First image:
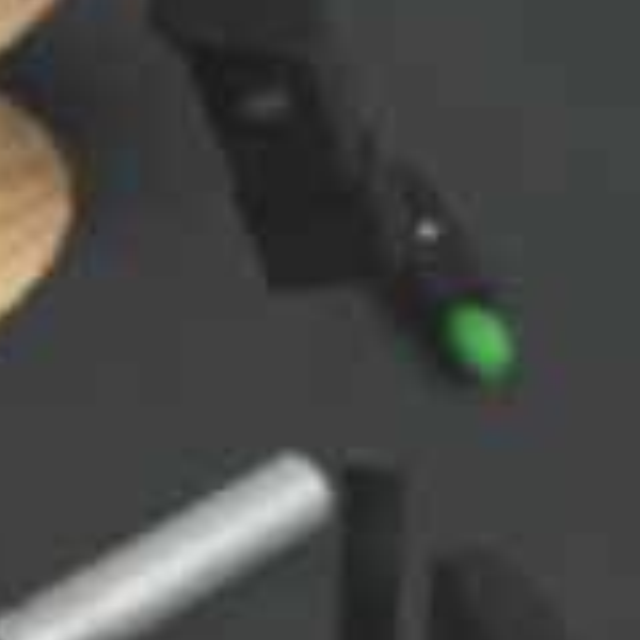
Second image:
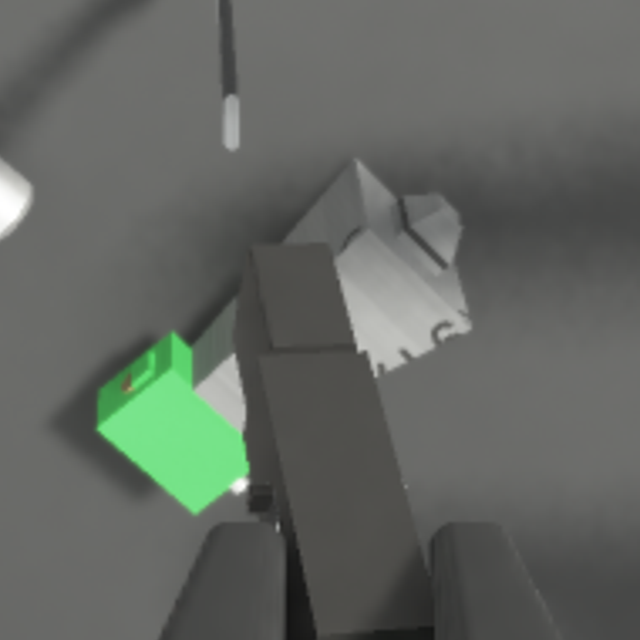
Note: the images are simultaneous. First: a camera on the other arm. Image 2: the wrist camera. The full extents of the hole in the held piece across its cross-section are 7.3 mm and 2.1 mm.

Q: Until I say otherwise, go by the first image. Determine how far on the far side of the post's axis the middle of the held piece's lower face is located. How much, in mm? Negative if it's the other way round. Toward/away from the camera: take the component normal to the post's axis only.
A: -3.9
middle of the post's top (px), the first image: (372, 460)
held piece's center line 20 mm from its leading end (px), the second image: (317, 453)
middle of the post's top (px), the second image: (231, 122)
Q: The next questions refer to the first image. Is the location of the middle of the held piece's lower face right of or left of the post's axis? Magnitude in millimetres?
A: 3.9 mm left
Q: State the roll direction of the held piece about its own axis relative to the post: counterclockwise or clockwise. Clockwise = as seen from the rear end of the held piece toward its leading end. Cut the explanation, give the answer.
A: clockwise
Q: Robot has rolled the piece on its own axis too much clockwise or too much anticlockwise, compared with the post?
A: clockwise
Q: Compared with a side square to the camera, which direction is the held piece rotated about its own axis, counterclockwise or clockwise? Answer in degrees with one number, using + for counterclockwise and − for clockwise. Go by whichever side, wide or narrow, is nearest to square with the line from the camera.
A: -19.5
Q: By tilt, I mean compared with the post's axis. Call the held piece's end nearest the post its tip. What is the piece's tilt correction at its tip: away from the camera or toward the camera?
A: The tip needs 7.3° toward the camera.
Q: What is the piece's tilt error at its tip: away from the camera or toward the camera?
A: The tip is off by 7.3° away from the camera.
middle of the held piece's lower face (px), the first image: (339, 259)
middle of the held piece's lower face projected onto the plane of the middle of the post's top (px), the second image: (266, 153)
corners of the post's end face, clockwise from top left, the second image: (224, 95), (238, 95), (238, 149), (224, 149)
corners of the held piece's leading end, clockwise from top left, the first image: (280, 238), (408, 224), (401, 282), (269, 295)
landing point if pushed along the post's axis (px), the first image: (335, 483)
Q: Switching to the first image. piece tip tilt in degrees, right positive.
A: 15.4
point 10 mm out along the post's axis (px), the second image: (234, 164)
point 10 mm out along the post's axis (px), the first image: (374, 387)
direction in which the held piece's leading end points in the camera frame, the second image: [-0.19, -0.61, 0.77]
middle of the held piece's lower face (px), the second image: (279, 290)
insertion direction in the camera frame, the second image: [-0.08, -0.39, 0.92]
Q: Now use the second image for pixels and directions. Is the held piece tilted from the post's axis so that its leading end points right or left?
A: left
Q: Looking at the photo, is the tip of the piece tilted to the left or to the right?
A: To the left.
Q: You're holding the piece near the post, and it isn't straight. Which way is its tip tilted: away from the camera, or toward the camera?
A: toward
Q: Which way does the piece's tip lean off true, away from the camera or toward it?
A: Toward
